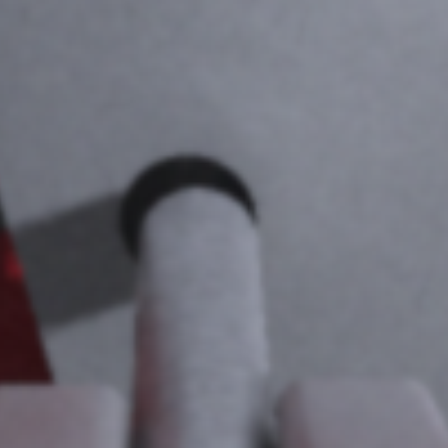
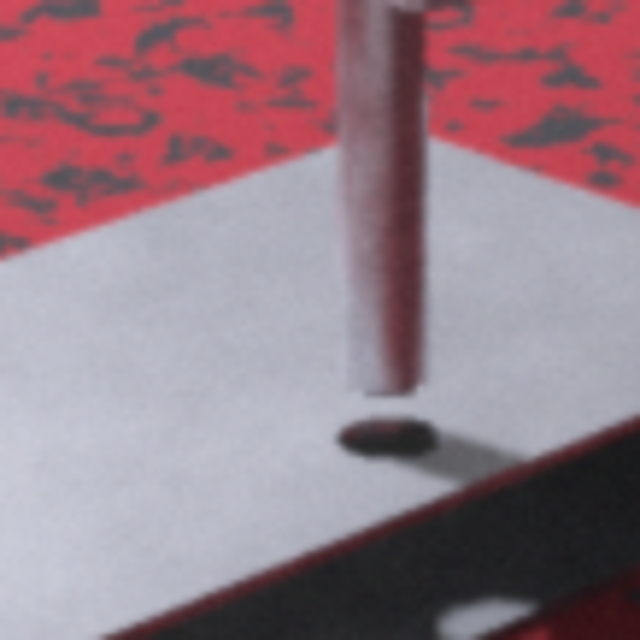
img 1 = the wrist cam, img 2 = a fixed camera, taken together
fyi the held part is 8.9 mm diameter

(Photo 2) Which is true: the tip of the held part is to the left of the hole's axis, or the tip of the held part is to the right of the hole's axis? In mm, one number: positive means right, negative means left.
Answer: -0.3

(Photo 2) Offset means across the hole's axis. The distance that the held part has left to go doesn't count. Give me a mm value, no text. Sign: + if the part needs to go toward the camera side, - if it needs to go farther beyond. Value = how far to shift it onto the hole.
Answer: 0.7

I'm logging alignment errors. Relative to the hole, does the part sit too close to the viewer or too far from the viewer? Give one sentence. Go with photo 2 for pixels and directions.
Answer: It sits too far from the viewer.
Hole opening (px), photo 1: (187, 220)
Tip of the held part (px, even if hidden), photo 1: (197, 243)
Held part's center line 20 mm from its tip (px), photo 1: (199, 330)
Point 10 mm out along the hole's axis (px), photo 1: (187, 260)
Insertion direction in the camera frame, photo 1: [0.00, -0.32, 0.95]
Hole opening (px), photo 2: (390, 438)
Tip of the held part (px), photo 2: (386, 382)
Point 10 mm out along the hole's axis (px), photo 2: (388, 341)
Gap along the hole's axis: 5.5 mm
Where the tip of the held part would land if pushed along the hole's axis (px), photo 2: (387, 435)
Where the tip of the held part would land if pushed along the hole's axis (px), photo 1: (197, 222)
